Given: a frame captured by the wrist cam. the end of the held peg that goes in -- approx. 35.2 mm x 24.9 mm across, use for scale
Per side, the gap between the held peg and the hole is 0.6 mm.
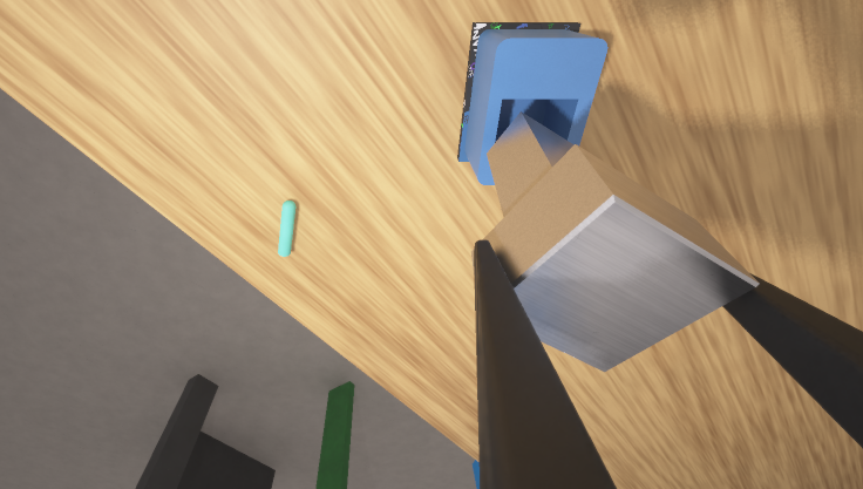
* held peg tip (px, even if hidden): (531,150)
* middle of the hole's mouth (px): (534,125)
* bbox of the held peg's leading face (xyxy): [489, 114, 575, 182]
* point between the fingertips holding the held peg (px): (578,245)
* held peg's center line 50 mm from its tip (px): (561,208)
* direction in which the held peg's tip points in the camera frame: [0.11, -0.56, 0.82]
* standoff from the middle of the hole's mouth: 10 mm
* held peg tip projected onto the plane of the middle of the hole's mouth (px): (525,142)
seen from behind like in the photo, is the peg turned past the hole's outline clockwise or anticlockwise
clockwise
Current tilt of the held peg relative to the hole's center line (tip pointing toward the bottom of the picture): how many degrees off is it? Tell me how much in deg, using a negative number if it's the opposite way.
-3
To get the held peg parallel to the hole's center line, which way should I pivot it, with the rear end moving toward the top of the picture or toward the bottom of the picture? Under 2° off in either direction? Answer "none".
up
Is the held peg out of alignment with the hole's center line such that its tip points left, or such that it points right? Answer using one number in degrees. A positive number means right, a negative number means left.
6
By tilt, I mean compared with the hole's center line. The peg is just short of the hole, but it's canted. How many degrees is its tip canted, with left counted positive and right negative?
-6°
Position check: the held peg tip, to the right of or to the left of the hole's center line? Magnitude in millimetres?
left, 3 mm
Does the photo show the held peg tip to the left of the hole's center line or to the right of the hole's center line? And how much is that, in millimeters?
left, 3 mm
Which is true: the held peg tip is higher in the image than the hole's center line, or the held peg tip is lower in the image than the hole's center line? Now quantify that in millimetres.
lower, 9 mm
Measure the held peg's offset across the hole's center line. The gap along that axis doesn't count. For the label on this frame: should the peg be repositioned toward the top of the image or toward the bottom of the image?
Top
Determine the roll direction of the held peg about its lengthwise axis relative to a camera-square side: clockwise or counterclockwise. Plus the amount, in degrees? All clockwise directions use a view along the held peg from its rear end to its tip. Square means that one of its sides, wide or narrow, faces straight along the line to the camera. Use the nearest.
counterclockwise, 27°
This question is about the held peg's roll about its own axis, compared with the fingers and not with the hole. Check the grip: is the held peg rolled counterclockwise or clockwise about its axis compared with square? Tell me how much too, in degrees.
clockwise, 29°
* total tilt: 7°
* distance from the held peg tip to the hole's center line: 9 mm
